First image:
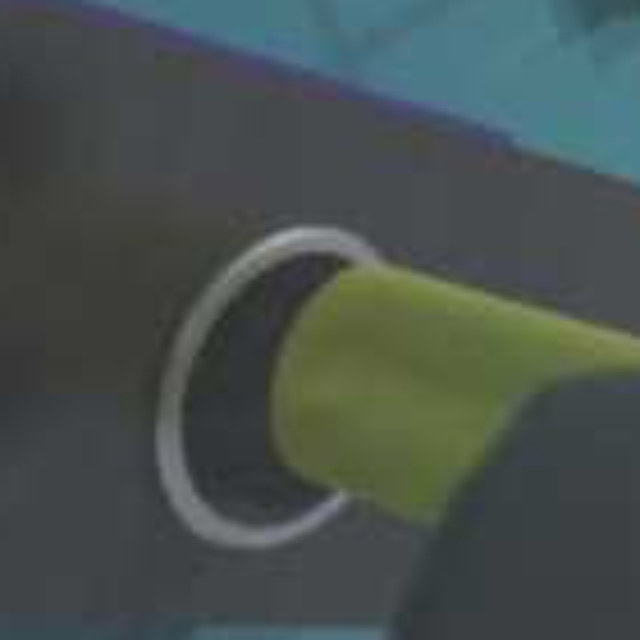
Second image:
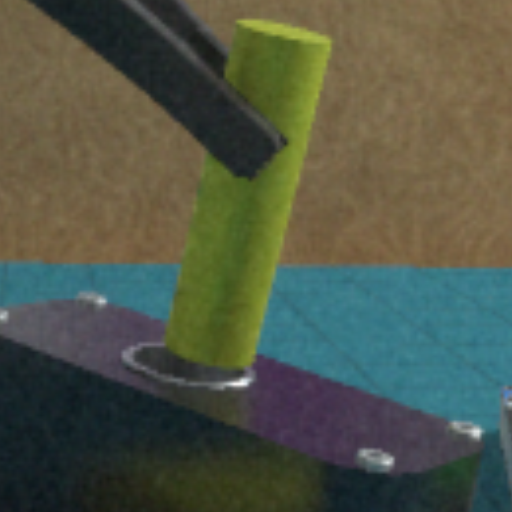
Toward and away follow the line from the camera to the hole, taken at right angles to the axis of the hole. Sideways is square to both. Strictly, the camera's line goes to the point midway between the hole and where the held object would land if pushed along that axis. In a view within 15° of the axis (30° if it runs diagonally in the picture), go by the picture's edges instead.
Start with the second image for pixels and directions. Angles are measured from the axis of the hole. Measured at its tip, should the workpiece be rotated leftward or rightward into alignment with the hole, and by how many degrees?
Rightward, 4°
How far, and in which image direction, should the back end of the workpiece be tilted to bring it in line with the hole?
4° to the left
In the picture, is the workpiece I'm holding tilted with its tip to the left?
Yes
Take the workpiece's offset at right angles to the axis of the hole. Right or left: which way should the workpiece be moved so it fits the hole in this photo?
left
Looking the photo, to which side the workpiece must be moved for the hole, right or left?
Left
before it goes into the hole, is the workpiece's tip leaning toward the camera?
no
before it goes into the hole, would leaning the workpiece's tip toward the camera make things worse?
no
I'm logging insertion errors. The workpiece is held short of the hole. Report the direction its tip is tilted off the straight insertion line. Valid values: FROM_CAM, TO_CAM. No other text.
FROM_CAM
